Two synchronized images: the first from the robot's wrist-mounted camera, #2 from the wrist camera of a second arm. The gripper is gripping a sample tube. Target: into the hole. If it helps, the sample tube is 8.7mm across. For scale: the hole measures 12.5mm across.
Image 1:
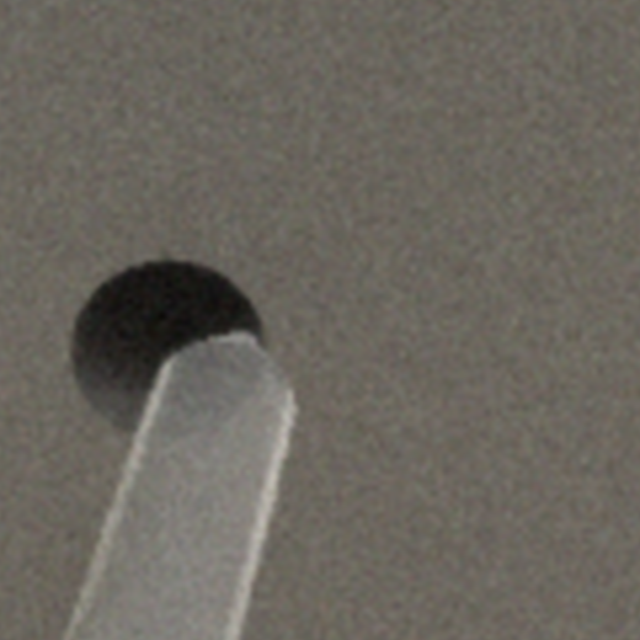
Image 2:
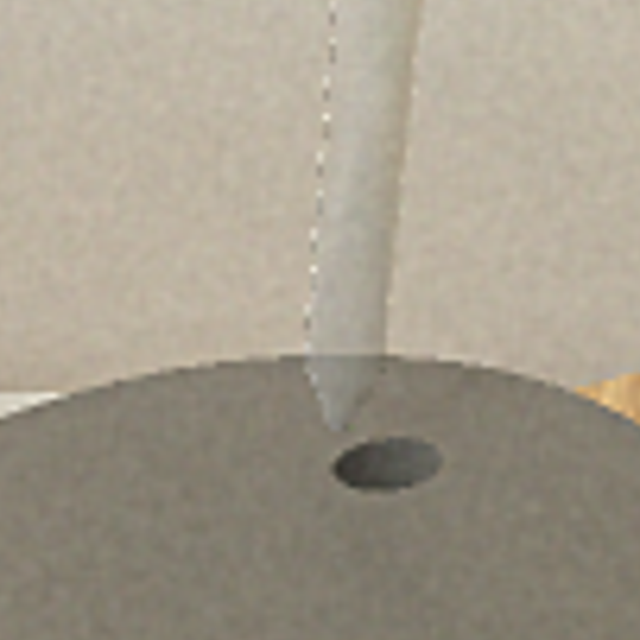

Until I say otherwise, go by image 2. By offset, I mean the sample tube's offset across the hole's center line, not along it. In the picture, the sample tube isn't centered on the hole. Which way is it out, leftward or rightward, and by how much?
Leftward, 4.9 mm
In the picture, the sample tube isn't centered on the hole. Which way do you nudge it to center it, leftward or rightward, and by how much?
Rightward, 4.9 mm
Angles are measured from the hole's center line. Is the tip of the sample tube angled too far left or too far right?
Too far left
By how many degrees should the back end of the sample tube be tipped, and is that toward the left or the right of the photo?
11°, toward the left.
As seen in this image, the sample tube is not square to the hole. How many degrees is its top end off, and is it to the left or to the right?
11 degrees, to the right
